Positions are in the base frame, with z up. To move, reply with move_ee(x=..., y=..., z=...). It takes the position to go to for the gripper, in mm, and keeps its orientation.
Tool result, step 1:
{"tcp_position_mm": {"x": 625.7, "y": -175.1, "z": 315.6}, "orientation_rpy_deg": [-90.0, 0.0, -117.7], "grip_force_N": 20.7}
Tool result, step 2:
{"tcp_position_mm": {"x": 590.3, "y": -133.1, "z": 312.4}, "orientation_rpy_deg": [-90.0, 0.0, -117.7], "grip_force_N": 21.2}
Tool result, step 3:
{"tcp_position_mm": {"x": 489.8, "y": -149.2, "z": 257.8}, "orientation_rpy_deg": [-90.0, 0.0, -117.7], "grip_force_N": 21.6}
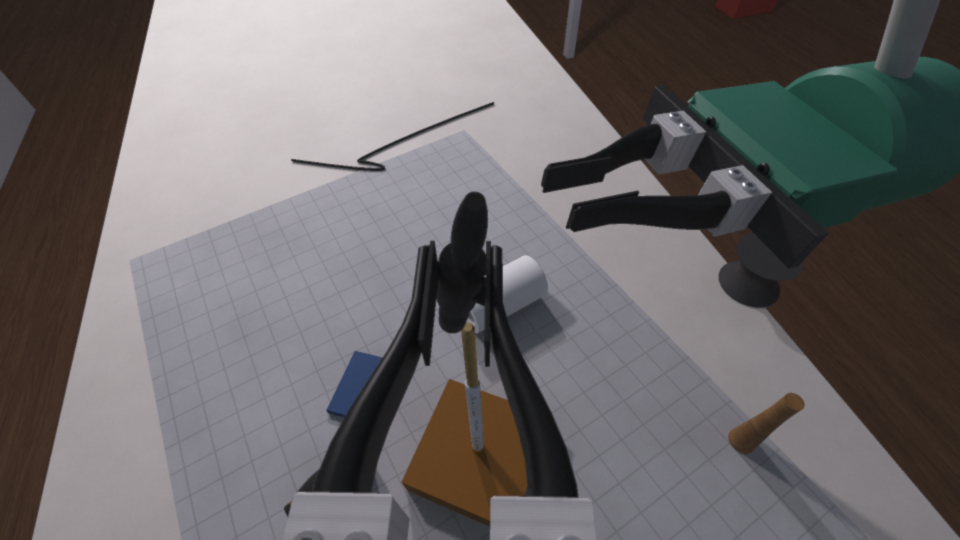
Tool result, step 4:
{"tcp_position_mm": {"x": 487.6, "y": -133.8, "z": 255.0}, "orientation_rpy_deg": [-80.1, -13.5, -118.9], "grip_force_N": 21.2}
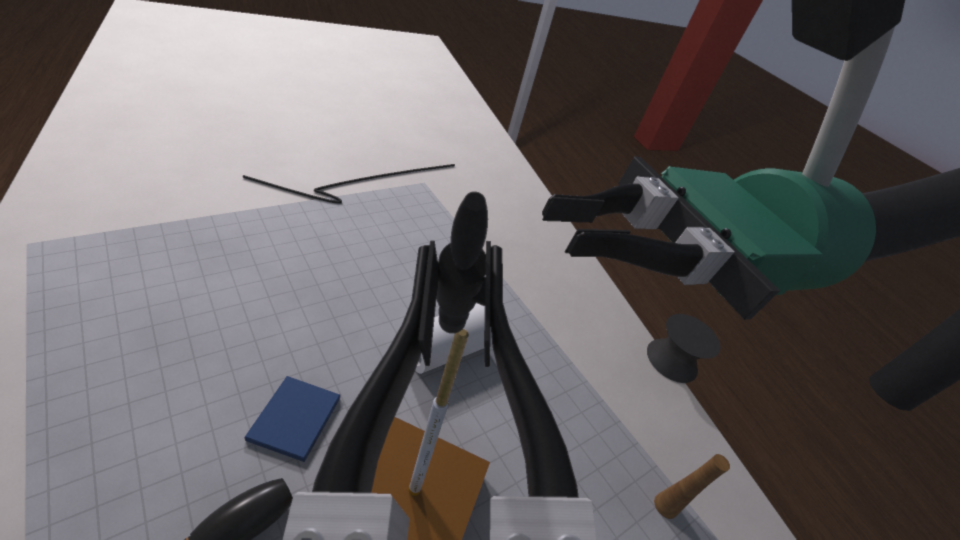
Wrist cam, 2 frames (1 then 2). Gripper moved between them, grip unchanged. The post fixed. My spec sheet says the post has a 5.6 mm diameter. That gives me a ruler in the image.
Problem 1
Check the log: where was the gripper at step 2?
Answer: {"x": 590.3, "y": -133.1, "z": 312.4}
